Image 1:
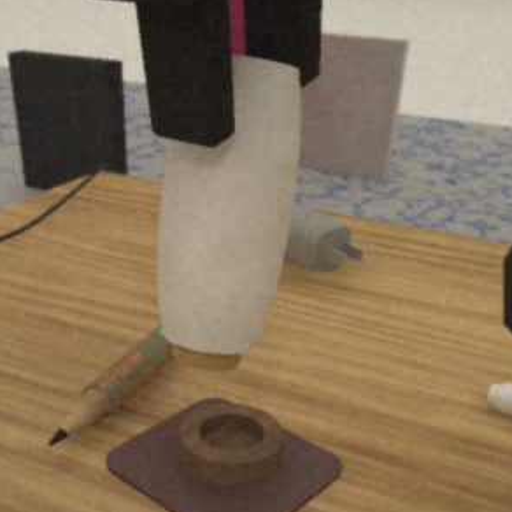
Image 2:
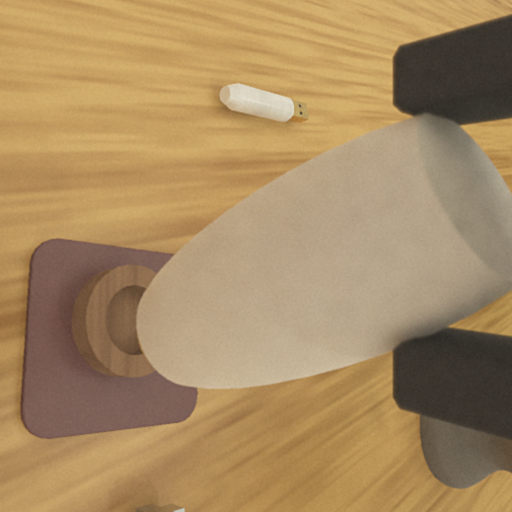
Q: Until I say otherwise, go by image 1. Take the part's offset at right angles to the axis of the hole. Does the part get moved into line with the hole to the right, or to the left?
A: right
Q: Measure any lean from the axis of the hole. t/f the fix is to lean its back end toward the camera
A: true
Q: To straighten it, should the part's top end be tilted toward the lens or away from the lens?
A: Toward the lens, 12 degrees.
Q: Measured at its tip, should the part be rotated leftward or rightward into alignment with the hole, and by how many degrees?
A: Rightward, 6°
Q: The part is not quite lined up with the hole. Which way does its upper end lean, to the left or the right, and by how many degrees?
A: To the right, 6°
